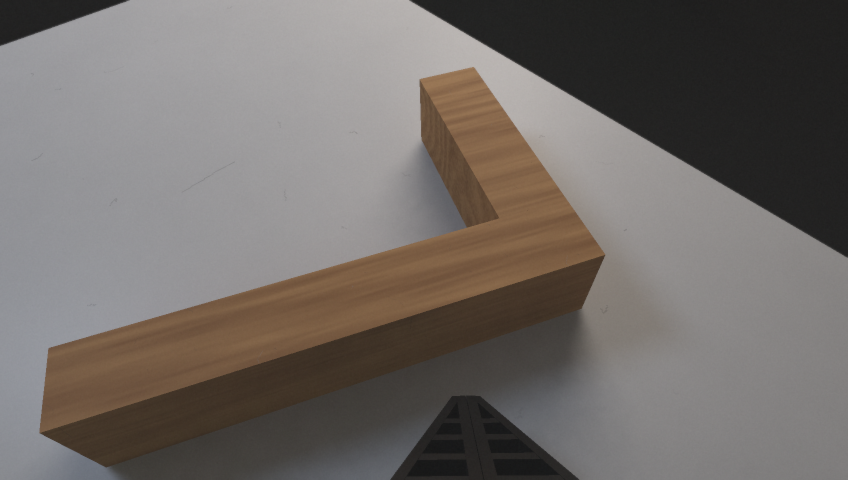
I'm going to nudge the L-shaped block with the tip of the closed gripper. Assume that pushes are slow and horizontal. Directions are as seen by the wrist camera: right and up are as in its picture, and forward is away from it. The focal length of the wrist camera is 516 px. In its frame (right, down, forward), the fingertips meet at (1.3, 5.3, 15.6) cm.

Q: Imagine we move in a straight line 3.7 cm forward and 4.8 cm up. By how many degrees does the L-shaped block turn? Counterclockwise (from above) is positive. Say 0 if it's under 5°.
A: 15

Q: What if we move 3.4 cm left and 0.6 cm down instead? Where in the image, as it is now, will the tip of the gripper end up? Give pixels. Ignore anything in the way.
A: (355, 435)

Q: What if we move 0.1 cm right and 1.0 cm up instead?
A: (469, 383)

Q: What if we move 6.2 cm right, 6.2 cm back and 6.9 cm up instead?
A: (834, 154)

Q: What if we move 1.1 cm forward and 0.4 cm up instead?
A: (463, 391)
